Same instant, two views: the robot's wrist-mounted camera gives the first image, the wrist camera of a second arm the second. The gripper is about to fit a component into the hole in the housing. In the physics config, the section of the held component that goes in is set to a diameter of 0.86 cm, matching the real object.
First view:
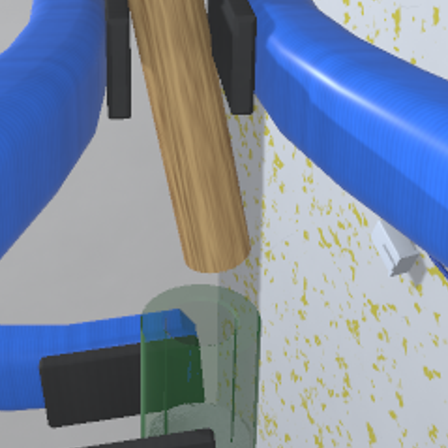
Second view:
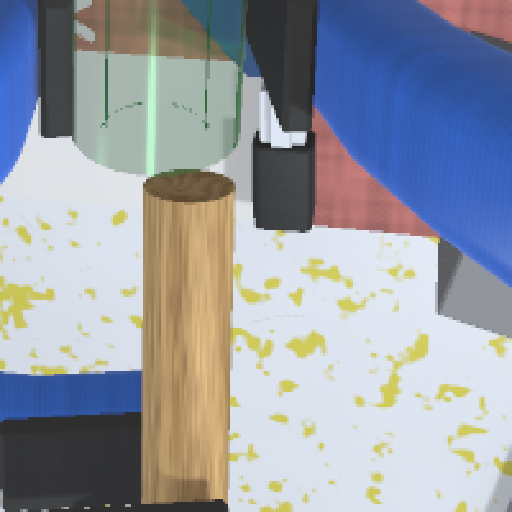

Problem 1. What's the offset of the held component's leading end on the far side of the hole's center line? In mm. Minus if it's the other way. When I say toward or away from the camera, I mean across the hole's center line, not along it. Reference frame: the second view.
3

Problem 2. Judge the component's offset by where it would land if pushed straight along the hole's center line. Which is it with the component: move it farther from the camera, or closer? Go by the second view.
Move it closer to the camera, 3 mm.

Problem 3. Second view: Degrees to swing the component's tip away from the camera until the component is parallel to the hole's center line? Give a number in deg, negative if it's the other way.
-11

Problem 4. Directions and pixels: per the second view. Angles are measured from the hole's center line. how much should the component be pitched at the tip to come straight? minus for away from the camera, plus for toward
+11°

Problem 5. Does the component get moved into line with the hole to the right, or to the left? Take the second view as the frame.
left

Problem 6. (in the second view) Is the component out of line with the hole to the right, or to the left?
right
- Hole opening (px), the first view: (200, 320)
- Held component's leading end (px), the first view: (217, 252)
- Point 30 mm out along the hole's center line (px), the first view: (204, 100)
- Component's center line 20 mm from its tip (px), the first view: (188, 111)
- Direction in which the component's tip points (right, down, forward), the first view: [0.17, 0.92, 0.34]
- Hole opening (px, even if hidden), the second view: (155, 130)
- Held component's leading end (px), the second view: (189, 185)
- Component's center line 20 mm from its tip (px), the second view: (186, 380)
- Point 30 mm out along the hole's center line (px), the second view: (149, 395)
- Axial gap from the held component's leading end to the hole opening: 7 mm
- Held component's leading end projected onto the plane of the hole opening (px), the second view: (191, 116)
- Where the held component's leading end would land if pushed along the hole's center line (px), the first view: (216, 302)

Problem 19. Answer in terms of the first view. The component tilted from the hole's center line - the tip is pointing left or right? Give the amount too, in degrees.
11° right

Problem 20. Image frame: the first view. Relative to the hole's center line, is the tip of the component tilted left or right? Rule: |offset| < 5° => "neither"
Right

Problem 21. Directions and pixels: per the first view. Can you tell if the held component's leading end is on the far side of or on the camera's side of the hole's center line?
Far side

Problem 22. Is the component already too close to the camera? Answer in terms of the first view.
No
